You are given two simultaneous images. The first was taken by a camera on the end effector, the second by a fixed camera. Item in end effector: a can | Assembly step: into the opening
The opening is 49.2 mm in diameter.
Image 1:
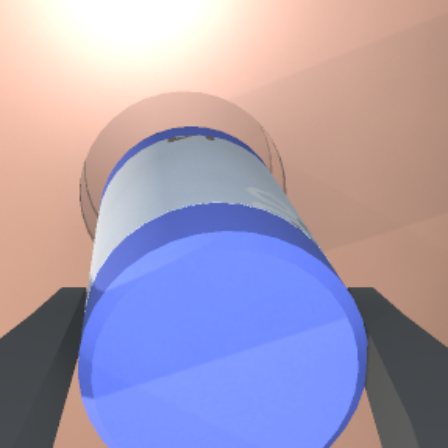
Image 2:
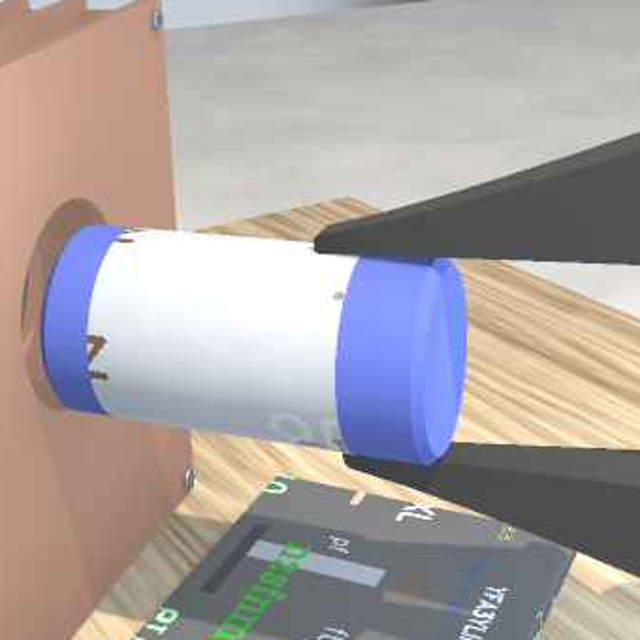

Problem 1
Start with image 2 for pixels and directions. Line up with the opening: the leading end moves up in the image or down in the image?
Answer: Up

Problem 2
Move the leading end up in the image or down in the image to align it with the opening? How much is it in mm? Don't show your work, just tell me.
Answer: Up, 2.6 mm

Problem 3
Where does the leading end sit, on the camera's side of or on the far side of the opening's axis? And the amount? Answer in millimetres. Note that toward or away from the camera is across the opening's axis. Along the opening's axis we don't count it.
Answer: Camera's side, 2.7 mm
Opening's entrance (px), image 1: [183, 195]
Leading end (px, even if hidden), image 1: [190, 214]
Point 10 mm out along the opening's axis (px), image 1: [186, 207]
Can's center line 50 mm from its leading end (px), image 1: [207, 292]
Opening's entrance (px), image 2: [72, 303]
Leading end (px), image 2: [80, 316]
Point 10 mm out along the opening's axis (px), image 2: [111, 308]
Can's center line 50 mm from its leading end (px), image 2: [290, 341]
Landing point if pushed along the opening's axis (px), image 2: [66, 314]
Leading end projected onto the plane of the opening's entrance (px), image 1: [189, 209]
